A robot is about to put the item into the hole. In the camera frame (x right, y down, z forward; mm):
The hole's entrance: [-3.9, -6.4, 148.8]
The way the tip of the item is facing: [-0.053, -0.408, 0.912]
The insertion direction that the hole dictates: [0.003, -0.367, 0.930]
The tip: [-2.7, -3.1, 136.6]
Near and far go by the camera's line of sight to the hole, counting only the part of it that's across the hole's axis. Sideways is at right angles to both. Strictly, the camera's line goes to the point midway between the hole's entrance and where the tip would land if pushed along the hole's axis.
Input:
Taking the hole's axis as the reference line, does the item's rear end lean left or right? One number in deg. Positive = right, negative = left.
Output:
3
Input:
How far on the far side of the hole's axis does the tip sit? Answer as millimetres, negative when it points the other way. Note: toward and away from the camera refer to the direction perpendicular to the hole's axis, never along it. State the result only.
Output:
-2
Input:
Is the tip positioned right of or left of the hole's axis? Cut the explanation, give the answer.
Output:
right
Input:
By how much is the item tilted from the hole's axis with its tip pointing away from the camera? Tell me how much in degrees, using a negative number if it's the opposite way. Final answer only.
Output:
-2
